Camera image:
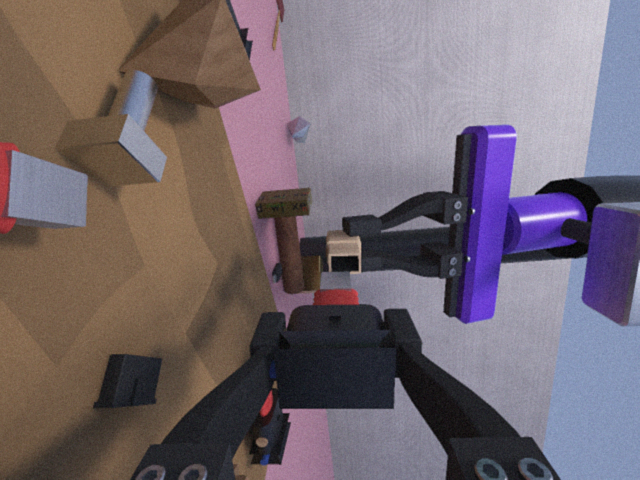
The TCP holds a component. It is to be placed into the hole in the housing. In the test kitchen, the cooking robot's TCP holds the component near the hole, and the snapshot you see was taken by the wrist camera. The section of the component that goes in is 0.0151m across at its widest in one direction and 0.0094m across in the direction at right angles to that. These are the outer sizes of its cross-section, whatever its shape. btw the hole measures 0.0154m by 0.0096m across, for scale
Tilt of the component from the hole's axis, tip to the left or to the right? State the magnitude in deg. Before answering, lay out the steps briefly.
Tip at [336, 279]
50 mm back along its center line: [335, 334]
If it were straight, that would be at [337, 333]
The difference has a component of 2.0 px to the left
At about 2.51 px/mm, that's 2.0 / 2.51 = 0.8 mm
Its rear end leans asin(0.8 / 50) = 1° that way, so its tip points to the right
Answer: 1° right

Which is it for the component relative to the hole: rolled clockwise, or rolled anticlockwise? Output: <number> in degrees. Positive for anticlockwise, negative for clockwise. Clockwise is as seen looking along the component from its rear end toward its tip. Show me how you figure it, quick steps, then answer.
Across its tip, its midline runs from [322, 279] to [349, 279]
Matched to the hole, that would run from [322, 279] to [349, 279]
So it's rolled about 0°
Answer: 0

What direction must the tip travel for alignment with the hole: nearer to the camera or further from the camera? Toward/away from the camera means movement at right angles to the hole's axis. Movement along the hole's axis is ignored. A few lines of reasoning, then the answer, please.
Tip at [336, 279], hole at [344, 263]
Gap along the axis ≈ 5.1 mm
Pushed straight in, it lands at [335, 275]
Its miss has a component of 11.0 px further from the camera
Scale that way ≈ 1.65 px/mm
Offset = 11.0 / 1.65 = 6.7 mm
Answer: nearer

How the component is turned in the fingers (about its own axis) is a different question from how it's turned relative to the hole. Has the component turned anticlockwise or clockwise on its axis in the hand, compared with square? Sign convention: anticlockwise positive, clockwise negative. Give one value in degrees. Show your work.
Across its tip, its midline runs from [322, 279] to [349, 279]
Square in the fingers, that would run from [322, 279] to [349, 279]
So it's rolled about 0°
Answer: 0

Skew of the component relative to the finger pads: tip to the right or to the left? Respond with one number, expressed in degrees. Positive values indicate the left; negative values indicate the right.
-2
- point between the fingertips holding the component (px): [334, 326]
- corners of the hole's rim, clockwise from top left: [330, 256], [358, 255], [358, 271], [331, 272]
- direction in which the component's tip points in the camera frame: [0.04, -0.29, 0.96]
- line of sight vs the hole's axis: 23°
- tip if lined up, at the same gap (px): [345, 267]
